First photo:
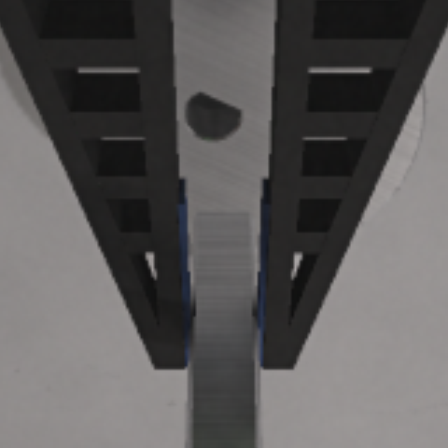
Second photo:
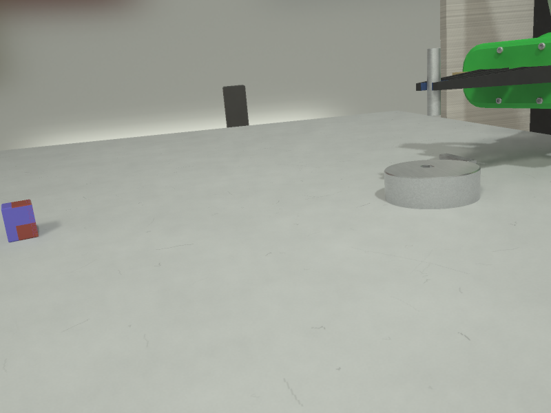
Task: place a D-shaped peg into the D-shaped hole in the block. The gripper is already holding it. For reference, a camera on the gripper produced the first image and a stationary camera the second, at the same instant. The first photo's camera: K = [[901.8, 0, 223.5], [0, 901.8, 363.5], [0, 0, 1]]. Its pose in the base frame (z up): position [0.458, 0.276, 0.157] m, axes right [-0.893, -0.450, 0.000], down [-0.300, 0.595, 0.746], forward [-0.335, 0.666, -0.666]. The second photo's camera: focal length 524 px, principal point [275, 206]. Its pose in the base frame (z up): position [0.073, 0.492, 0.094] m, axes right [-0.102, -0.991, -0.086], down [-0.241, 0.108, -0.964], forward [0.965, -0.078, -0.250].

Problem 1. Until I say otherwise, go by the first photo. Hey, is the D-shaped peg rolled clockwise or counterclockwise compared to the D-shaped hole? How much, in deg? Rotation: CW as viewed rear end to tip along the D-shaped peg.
27 degrees counterclockwise

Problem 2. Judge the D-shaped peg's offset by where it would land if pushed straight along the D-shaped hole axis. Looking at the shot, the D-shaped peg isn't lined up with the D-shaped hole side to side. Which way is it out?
Right

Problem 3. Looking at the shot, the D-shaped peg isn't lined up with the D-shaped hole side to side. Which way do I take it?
Left

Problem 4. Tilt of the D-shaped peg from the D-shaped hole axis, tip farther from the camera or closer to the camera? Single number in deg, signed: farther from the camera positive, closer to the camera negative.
1

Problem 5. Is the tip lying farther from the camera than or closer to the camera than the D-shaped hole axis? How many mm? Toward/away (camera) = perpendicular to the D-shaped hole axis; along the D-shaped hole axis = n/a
4.4 mm closer

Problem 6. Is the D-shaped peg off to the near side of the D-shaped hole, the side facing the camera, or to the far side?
near
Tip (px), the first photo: [223, 224]
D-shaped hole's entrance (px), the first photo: [212, 115]
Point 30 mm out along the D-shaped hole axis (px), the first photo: [210, 227]
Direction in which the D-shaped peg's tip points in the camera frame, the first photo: [0.00, -0.74, 0.68]
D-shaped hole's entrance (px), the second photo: [427, 166]
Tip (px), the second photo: [433, 115]
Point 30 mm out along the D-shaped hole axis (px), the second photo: [427, 122]
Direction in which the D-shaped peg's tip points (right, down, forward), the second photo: [0.07, 0.97, 0.24]
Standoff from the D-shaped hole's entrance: 34.6 mm
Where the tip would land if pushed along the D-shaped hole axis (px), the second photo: [434, 165]
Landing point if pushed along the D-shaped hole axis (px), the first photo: [223, 93]

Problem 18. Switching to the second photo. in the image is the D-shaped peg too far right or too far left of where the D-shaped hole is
too far right
